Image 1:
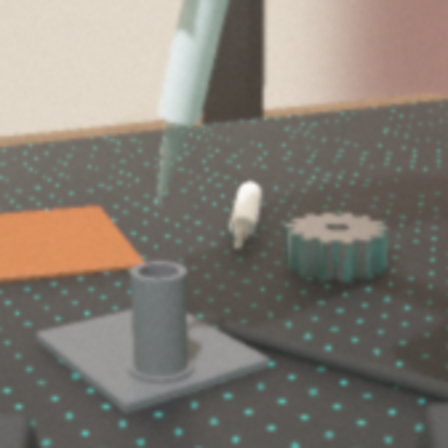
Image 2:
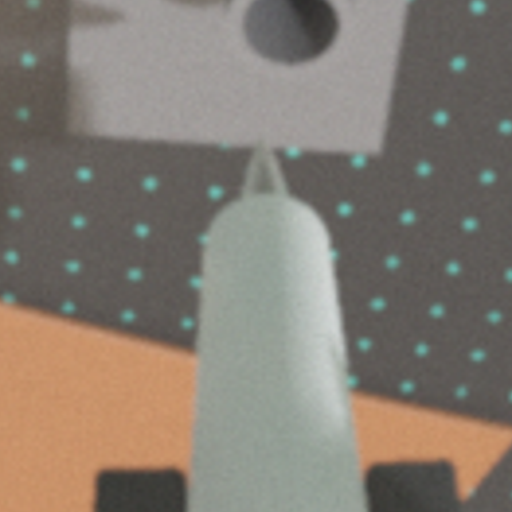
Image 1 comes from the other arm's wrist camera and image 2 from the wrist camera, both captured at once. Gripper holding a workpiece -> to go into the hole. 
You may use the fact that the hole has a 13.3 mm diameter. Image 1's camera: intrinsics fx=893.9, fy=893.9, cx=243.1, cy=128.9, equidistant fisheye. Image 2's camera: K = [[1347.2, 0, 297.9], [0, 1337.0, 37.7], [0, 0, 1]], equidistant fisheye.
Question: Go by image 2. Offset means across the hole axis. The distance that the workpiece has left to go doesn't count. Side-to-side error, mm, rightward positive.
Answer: -4.0 mm
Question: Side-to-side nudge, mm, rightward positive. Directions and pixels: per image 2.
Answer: 4.0 mm
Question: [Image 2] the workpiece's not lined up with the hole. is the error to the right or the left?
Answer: to the left
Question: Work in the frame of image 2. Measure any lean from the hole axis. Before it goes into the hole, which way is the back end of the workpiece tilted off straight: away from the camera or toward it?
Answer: The back end is tilted 20° toward the camera.
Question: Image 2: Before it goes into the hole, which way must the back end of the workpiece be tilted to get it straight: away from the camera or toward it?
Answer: The back end must be tilted 20° away from the camera.
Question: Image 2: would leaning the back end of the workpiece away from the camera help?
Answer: yes
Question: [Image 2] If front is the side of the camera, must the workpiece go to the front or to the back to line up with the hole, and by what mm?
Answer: To the front, 4.5 mm.
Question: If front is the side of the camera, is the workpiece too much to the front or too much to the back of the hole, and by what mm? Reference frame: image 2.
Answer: Too much to the back, 4.5 mm.
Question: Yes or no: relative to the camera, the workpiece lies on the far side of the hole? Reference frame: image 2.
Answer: Yes
